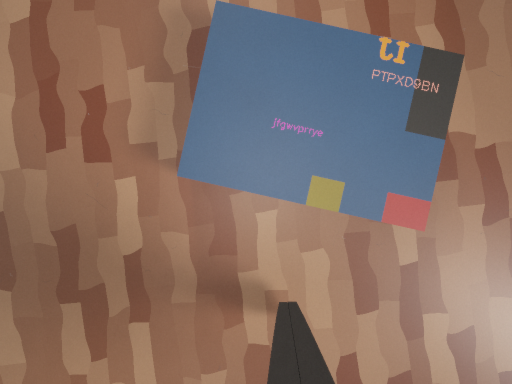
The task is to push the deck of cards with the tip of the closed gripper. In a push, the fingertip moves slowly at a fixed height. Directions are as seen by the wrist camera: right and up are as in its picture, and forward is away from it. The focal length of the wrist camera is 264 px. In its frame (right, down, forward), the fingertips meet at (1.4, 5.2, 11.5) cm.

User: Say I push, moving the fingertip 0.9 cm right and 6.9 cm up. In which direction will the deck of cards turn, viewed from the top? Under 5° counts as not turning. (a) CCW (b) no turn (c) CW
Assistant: b

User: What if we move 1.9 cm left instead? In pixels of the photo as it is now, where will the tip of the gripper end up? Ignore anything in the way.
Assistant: (244, 311)

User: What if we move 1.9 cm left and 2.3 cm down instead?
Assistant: (243, 363)
